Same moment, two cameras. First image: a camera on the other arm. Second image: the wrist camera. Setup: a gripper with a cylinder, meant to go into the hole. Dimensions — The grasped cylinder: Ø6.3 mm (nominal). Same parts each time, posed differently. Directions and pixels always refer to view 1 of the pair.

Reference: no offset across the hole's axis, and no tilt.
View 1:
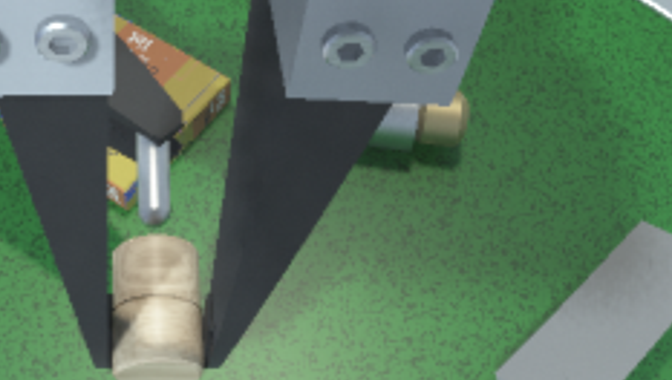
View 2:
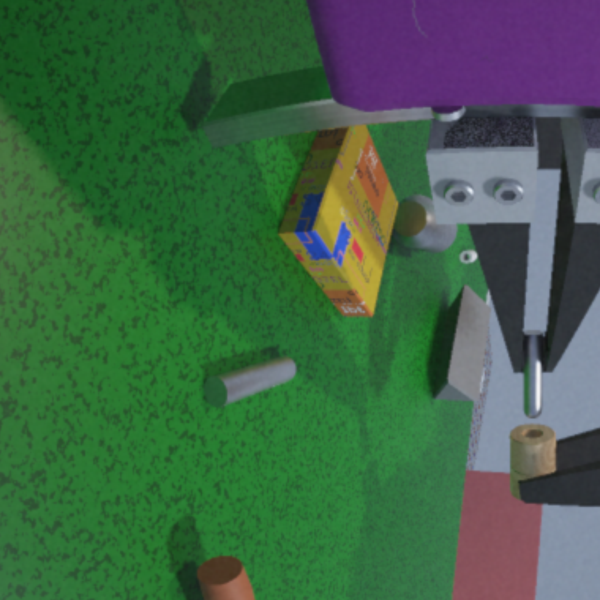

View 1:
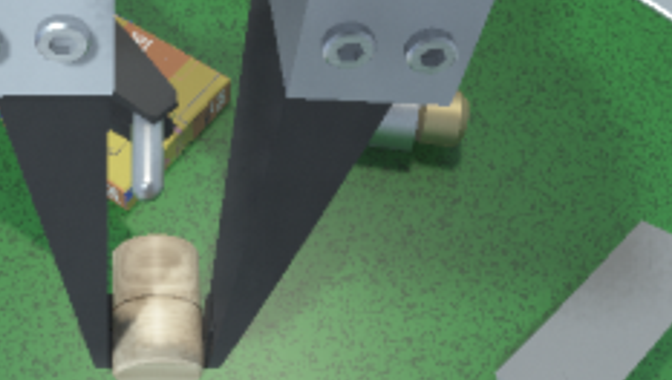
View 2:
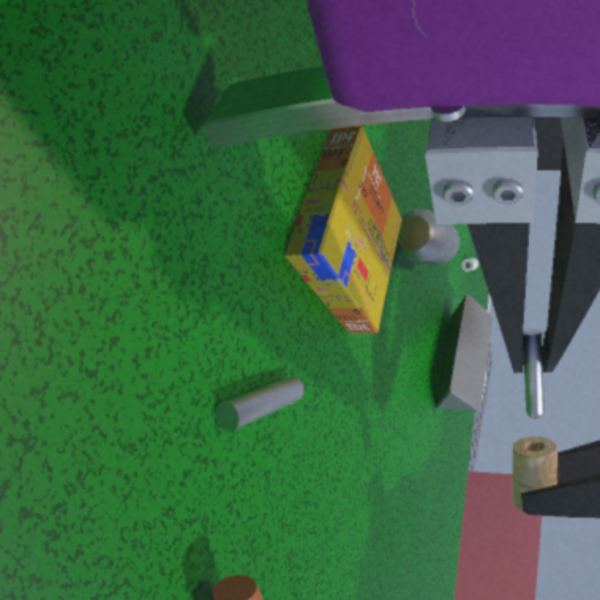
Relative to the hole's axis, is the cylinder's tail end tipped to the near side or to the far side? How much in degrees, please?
far side, 2°
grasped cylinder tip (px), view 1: (147, 199)

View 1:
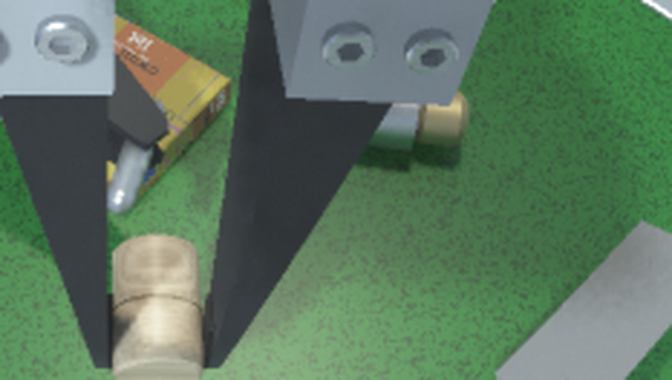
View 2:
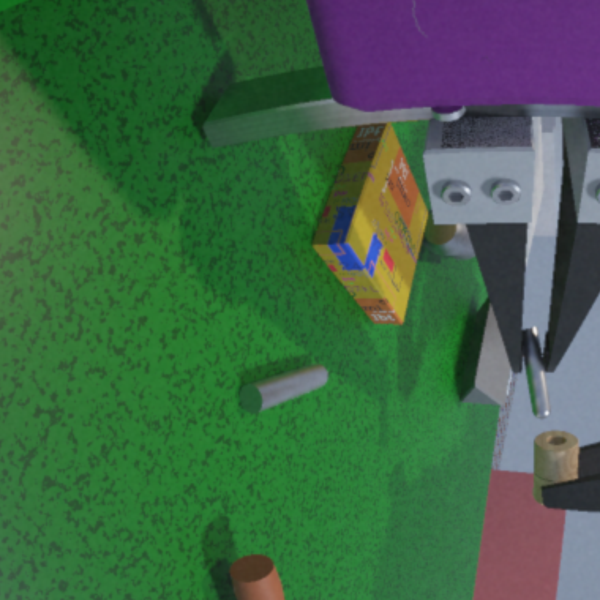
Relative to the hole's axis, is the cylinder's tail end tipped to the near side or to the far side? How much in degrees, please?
far side, 11°
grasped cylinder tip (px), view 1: (116, 211)

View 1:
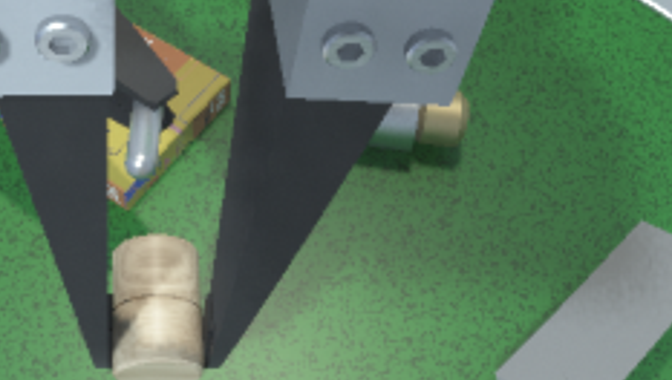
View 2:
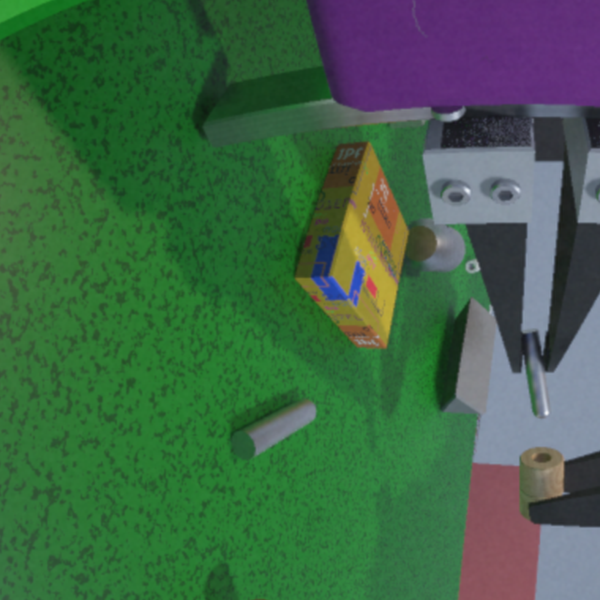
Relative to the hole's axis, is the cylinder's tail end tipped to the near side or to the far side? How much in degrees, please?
far side, 9°
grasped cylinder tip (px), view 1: (139, 176)
